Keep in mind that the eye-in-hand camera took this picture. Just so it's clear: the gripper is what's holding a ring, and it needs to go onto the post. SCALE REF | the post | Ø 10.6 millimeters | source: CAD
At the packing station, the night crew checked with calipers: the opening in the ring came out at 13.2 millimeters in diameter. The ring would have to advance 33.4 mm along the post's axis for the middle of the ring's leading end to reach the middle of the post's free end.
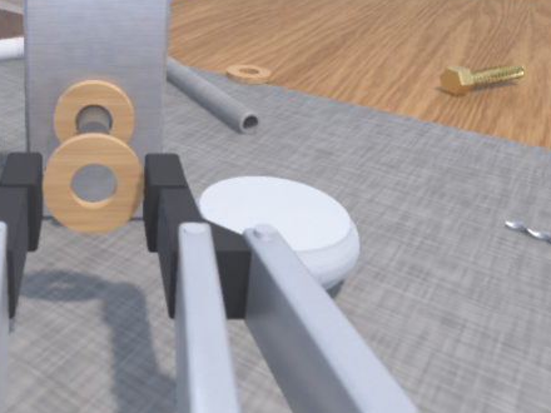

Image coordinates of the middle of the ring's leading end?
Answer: (93, 180)

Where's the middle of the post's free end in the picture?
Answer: (93, 135)

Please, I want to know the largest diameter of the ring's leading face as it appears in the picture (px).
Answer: 100

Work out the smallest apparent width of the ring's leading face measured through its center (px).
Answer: 94

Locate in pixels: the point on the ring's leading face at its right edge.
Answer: (142, 180)

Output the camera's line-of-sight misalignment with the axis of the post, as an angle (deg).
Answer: 23

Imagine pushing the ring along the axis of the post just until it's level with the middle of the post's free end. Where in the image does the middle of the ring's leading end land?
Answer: (93, 134)

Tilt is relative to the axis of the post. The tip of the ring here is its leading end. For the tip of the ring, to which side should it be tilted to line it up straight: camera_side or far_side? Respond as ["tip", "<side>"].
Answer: ["tip", "camera_side"]

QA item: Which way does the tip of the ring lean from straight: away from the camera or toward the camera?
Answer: The tip leans 7° away from the camera.
